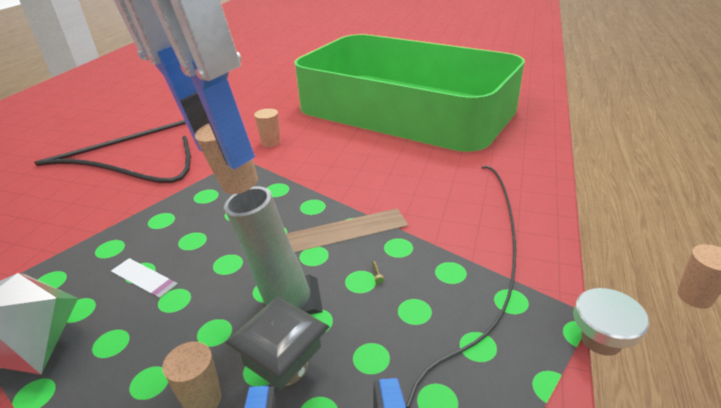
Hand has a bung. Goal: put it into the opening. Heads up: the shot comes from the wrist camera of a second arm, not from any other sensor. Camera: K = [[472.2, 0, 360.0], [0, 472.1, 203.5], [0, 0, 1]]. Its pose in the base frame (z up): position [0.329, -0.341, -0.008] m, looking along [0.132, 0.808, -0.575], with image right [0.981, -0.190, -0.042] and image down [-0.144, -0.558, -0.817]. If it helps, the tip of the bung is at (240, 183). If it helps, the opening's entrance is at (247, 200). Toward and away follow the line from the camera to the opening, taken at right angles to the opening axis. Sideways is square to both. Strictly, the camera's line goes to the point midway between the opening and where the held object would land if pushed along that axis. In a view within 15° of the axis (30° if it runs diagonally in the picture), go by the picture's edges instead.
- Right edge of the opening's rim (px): (266, 193)
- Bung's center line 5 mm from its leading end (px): (237, 176)
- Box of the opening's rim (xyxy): [227, 188, 267, 213]
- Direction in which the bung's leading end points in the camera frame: [0.19, 0.79, 0.59]
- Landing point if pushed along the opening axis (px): (247, 200)
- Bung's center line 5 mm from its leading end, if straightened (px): (237, 176)

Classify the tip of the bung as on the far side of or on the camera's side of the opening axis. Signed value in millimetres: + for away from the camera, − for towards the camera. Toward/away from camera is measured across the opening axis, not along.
0.0

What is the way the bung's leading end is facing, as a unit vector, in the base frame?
[0.15, 0.00, -0.99]

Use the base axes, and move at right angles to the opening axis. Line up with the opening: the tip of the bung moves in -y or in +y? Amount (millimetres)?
0.0 mm

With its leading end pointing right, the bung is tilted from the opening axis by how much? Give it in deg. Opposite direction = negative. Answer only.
0

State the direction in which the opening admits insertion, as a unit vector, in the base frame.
[0.15, 0.00, -0.99]

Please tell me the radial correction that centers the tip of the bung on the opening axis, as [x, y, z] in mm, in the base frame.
[0.0, 0.0, 0.0]
